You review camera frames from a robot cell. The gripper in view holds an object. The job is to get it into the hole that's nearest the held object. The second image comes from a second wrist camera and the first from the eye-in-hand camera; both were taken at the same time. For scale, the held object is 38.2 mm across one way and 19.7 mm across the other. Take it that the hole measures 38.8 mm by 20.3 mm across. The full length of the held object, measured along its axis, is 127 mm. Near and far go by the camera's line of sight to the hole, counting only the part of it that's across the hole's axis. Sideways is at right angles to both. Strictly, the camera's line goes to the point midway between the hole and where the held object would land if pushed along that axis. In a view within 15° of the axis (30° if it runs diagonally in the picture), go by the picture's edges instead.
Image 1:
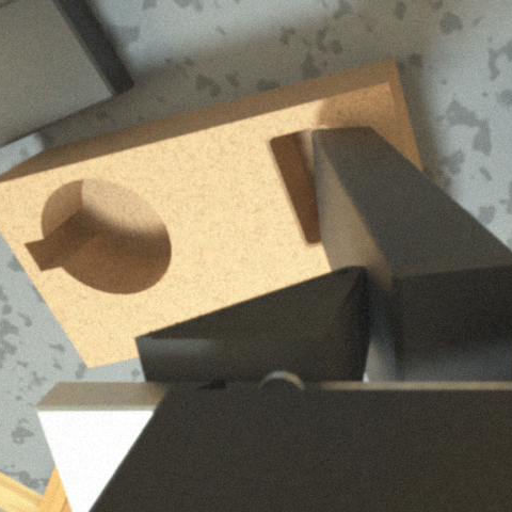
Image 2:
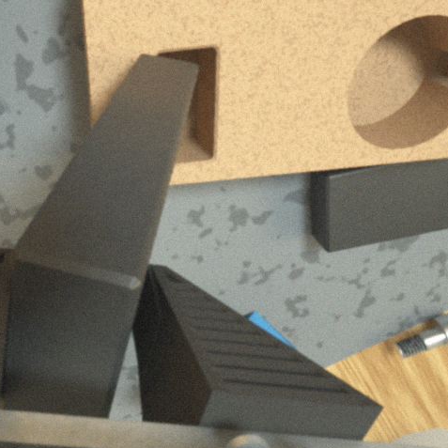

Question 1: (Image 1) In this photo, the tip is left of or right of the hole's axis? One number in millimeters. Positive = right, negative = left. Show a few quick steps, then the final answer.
Tip at [346, 187], hole at [316, 188]
Gap along the axis ≈ 5.0 mm
Pushed straight in, it lands at [347, 182]
Its miss has a component of 27.2 px right
Scale that way ≈ 3.06 px/mm
Offset = 27.2 / 3.06 = 8.9 mm
So: 8.9

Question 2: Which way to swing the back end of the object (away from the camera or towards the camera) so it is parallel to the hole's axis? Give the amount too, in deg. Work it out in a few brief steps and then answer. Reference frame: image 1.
Tip at [346, 187]
50 mm back along its center line: [373, 232]
If it were straight, that would be at [326, 252]
The difference has a component of 32.4 px towards the camera
At about 3.49 px/mm, that's 32.4 / 3.49 = 9.3 mm
Its back end leans asin(9.3 / 50) = 11° that way, so its tip points away from the camera
So: away, 11°

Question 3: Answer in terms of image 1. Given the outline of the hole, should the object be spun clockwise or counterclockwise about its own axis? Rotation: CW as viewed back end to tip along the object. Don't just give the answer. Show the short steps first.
Across its tip, its midline runs from [319, 189] to [372, 185]
Matched to the hole, that would run from [321, 195] to [371, 179]
So it's rolled about 14° clockwise
So: counterclockwise

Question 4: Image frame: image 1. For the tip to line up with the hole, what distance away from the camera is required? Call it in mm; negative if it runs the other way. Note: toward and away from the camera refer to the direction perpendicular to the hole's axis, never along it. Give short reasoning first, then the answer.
Image 1: tip at [346, 187], hole at [316, 188]
Image 2: tip at [157, 115], hole at [186, 109]
Let g be the gap along the axis, d the offset away from image 1's camera, and s the offset to the right in image 1
s ≈ 8.9 mm
In image 1 it looks -4.4 mm out along the axis: 0.37 g + 0.93 d - 0.05 s = -4.4
In image 2 it looks -4.6 mm out along the axis: 0.31 g - 0.3 d - 0.9 s = -4.6
Solving: g = 5.0 mm, d = -6.2 mm
So: 6.2

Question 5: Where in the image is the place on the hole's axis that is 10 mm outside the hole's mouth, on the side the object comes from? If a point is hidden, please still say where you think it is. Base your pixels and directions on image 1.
[312, 199]

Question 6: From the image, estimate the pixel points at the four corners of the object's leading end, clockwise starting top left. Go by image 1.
[314, 132], [369, 129], [375, 237], [324, 241]

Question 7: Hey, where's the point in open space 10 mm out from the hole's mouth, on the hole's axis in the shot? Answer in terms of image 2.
[191, 117]

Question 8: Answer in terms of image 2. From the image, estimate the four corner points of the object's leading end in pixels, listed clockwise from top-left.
[142, 56], [195, 66], [170, 169], [122, 159]

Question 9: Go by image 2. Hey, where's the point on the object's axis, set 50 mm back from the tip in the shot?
[133, 174]

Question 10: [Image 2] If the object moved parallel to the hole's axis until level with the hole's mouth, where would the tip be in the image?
[155, 112]

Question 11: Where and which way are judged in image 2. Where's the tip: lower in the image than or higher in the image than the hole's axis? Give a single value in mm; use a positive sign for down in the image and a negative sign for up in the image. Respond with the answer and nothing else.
0.8

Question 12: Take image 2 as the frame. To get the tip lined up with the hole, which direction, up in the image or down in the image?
up
